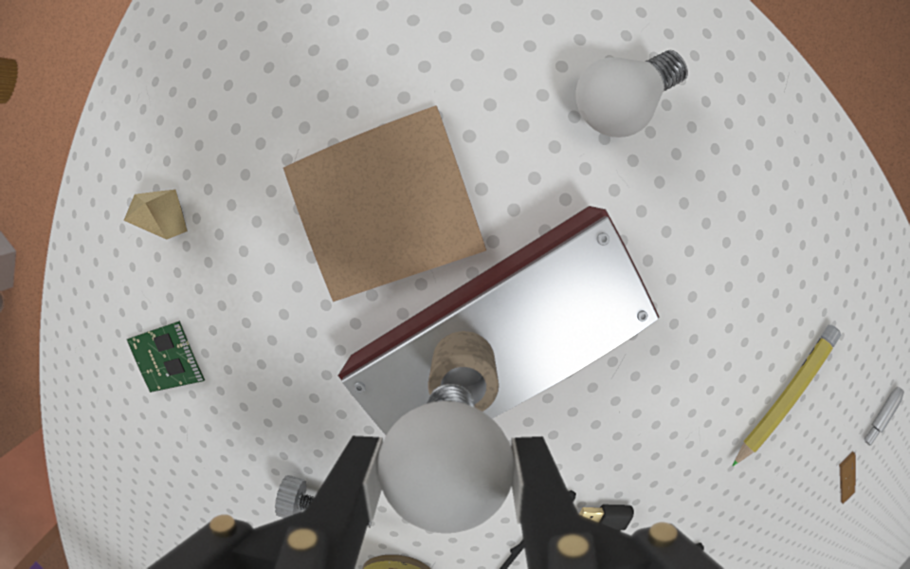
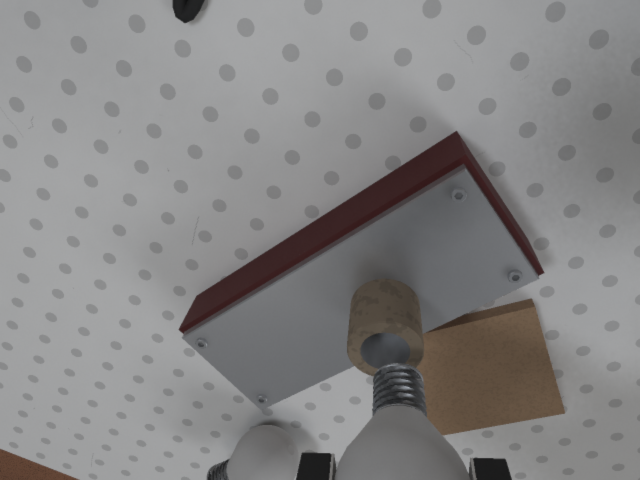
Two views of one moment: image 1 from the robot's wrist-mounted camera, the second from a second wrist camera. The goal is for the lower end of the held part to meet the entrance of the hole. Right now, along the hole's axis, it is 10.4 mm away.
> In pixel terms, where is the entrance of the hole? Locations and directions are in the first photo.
[463, 387]

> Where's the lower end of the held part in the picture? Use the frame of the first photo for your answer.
[451, 403]

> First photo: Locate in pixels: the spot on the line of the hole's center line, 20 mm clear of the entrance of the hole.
[462, 421]

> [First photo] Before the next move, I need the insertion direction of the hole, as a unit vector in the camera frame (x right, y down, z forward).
[0.03, -0.24, 0.97]

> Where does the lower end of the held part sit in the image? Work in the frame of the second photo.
[398, 378]

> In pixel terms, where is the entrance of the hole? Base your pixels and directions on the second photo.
[385, 351]

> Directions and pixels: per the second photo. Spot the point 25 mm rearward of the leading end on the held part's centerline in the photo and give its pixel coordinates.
[401, 464]

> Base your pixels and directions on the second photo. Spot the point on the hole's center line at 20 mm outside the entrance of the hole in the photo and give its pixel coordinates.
[385, 406]

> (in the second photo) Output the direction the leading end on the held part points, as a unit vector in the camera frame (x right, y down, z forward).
[0.10, -0.55, 0.83]

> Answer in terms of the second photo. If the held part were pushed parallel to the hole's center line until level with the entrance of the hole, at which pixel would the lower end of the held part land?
[397, 351]

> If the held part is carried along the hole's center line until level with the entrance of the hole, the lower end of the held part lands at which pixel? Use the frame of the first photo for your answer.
[452, 387]

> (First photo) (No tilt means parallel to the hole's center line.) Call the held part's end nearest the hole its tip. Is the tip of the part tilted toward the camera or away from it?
away

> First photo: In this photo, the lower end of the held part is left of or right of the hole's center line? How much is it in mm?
left, 4 mm

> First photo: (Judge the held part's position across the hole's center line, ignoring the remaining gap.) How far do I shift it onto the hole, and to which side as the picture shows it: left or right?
4 mm to the right
